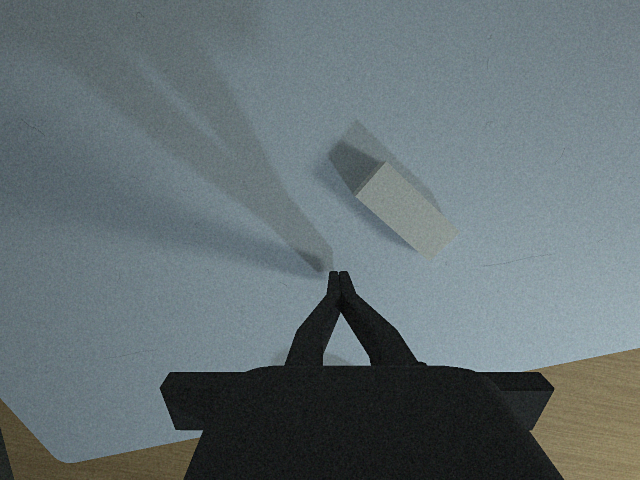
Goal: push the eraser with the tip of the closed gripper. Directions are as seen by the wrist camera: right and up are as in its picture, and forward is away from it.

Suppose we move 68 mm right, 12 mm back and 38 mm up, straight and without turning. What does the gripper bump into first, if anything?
The eraser
